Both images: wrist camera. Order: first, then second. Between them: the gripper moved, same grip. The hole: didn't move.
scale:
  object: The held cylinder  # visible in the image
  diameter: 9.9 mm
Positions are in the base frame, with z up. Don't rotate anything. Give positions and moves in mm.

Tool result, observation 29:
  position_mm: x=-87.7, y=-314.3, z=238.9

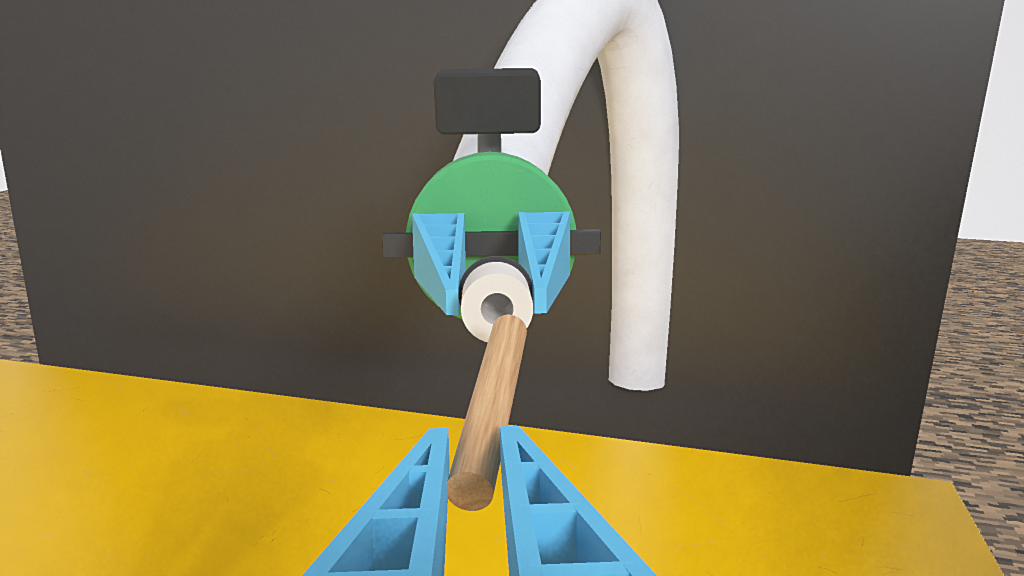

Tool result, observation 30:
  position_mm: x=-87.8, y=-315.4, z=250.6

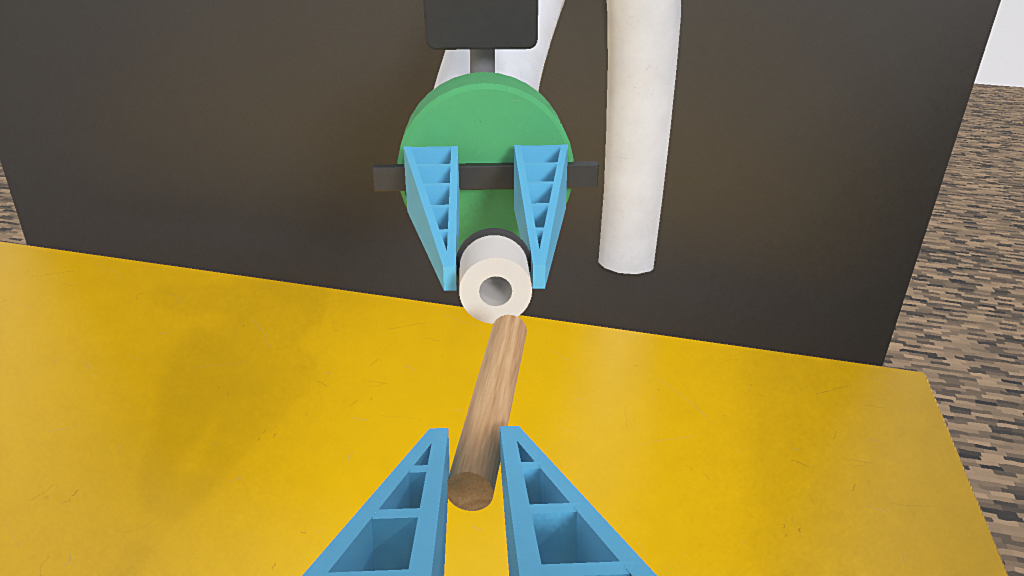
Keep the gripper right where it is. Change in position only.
x=0.0, y=0.0, z=0.0

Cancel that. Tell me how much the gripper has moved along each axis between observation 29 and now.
x=-0.1, y=-1.1, z=11.7

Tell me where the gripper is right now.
x=-87.8, y=-315.4, z=250.6
